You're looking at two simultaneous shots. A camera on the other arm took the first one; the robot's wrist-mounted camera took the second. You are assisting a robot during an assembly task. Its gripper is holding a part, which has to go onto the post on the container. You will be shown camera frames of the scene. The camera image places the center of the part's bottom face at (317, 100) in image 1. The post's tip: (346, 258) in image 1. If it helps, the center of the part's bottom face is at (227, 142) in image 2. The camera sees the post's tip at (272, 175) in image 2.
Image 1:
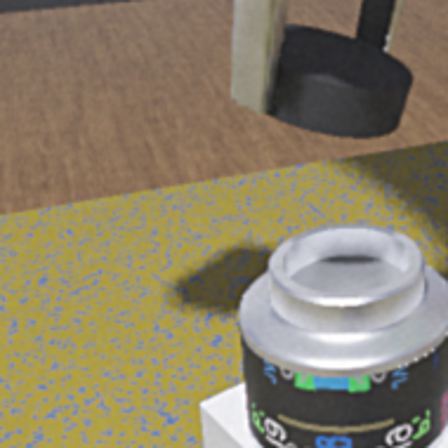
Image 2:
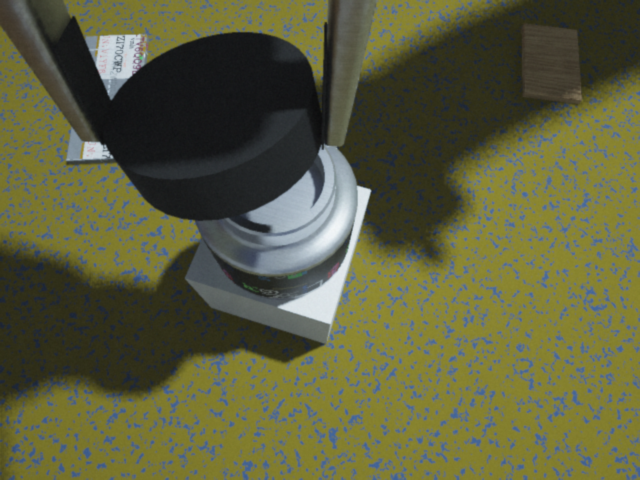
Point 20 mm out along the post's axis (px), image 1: (345, 206)
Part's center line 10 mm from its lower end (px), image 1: (325, 73)
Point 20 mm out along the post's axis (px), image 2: (268, 150)
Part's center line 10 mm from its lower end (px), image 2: (215, 116)
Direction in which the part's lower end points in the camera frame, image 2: [0.16, 0.56, 0.81]
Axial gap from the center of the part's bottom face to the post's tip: 51.6 mm
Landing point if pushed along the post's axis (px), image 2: (249, 213)
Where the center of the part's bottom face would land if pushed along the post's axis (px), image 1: (322, 235)

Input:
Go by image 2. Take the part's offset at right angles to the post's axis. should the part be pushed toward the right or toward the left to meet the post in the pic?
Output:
toward the right

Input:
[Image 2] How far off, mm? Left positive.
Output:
12.5 mm

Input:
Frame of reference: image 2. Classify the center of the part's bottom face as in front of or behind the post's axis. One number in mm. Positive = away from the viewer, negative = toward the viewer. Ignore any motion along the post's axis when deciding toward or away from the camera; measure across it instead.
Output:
-14.2

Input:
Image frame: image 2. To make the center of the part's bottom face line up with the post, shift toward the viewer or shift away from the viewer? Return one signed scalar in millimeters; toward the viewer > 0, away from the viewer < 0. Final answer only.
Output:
-14.2

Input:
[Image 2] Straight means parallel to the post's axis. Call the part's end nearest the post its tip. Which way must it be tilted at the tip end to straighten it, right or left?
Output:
left

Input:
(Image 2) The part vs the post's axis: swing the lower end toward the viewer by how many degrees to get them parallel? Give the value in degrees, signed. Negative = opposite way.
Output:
-15.2

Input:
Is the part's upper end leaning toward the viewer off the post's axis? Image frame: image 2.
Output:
No

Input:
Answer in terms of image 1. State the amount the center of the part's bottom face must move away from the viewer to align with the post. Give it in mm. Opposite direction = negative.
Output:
-17.2
